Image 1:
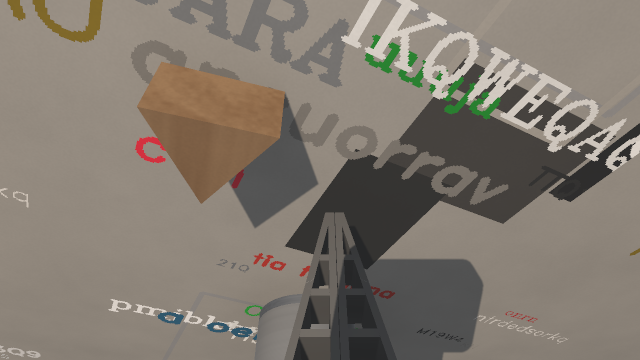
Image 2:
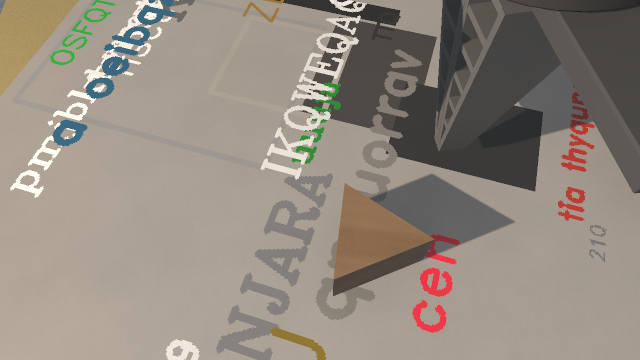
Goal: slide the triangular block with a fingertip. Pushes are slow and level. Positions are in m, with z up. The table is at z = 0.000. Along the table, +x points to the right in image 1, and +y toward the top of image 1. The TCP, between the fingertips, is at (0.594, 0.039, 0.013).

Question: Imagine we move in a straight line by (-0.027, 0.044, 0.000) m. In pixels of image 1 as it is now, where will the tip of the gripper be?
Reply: (241, 123)

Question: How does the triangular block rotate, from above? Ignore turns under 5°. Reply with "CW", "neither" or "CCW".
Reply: CCW

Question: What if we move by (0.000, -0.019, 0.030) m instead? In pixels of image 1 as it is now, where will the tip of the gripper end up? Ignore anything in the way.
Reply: (335, 327)

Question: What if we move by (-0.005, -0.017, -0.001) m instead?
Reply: (319, 246)
